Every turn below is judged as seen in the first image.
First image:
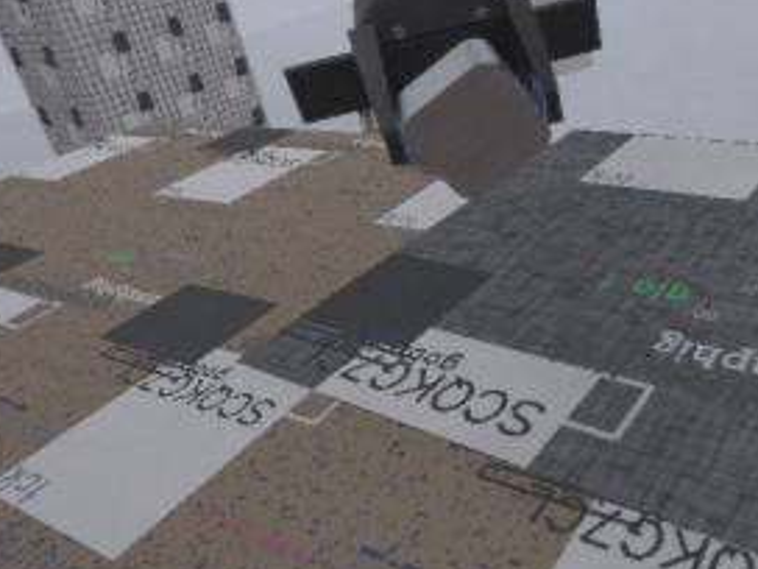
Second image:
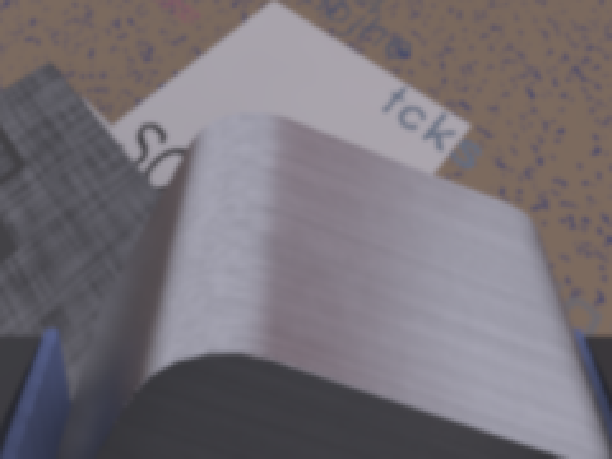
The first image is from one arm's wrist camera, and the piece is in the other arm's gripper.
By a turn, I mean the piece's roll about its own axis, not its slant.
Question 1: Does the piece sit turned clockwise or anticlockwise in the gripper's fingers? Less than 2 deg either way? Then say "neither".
Anticlockwise
